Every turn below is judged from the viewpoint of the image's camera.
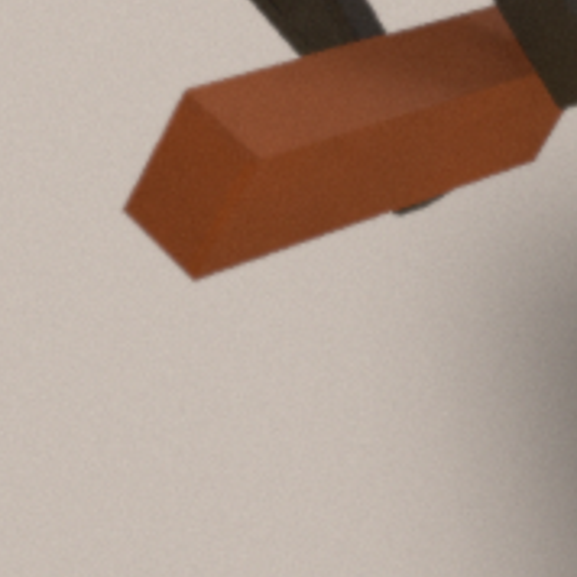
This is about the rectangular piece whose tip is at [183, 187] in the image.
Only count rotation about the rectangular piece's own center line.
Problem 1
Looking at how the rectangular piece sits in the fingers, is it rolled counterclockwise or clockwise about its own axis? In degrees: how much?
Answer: counterclockwise, 22 degrees
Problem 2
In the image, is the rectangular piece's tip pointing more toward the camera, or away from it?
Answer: toward
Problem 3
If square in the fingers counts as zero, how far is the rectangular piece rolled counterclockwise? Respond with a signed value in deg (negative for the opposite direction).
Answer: 22
